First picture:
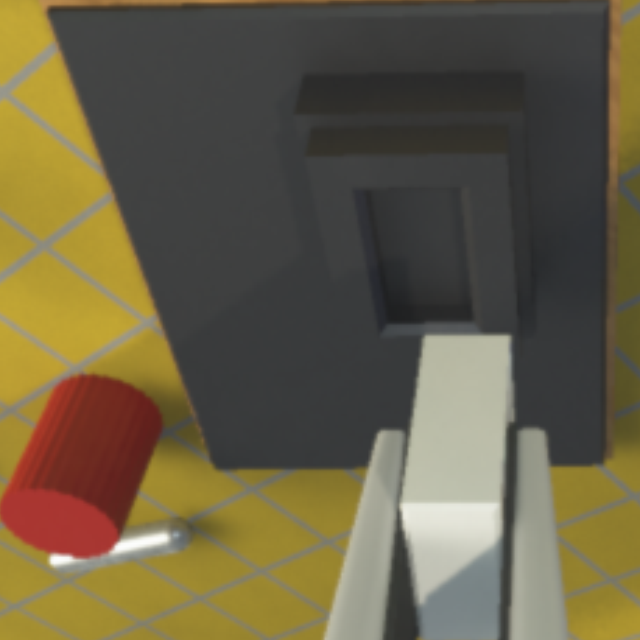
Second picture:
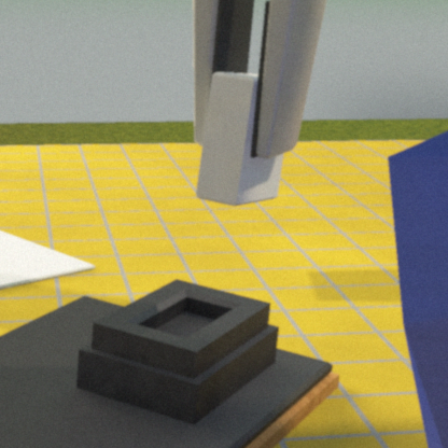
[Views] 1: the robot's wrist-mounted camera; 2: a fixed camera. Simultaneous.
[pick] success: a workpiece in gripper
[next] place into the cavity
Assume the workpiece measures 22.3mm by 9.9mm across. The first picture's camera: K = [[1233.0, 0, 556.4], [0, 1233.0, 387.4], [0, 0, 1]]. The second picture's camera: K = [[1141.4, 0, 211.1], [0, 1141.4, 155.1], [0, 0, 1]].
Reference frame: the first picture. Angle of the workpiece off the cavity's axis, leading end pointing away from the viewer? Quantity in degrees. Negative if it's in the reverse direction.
7

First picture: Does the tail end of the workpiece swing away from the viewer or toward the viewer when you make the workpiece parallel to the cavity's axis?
Away

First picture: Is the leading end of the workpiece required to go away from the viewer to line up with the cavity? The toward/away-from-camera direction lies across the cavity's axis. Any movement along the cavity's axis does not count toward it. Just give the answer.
Yes

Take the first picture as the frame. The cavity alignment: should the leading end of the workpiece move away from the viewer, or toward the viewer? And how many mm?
4 mm away
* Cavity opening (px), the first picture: [421, 266]
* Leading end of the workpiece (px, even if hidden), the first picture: [473, 403]
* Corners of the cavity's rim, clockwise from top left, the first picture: [363, 195], [459, 194], [473, 328], [386, 330]
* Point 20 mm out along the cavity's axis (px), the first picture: [409, 371]
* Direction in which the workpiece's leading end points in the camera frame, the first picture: [0.01, -0.66, 0.75]
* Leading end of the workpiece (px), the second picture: [237, 198]
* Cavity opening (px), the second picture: [185, 312]
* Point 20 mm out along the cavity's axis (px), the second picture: [193, 229]
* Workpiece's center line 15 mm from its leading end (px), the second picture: [246, 133]
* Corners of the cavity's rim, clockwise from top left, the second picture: [133, 321], [187, 291], [234, 304], [184, 335]
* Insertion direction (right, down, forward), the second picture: [-0.09, 0.97, 0.22]
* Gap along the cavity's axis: 28 mm
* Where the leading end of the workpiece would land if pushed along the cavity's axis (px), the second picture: [225, 317]
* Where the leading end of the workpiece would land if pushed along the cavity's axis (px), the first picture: [483, 248]

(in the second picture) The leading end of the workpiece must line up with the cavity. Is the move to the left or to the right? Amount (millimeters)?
9 mm left
